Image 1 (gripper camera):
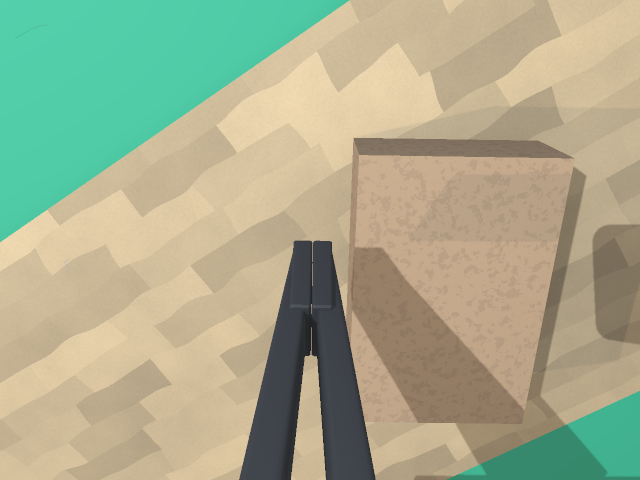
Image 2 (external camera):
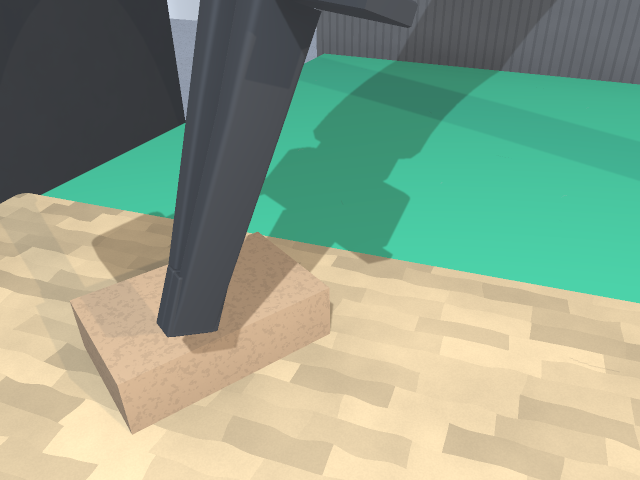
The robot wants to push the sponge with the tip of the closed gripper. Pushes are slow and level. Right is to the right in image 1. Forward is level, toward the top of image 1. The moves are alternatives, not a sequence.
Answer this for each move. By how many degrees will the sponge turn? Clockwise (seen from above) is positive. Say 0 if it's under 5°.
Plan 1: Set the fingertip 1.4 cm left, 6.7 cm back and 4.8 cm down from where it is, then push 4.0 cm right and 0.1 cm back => -14
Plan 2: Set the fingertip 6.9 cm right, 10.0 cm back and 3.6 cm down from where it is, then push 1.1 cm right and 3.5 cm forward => -13
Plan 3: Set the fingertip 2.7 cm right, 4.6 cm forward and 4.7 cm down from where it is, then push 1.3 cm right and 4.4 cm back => 0
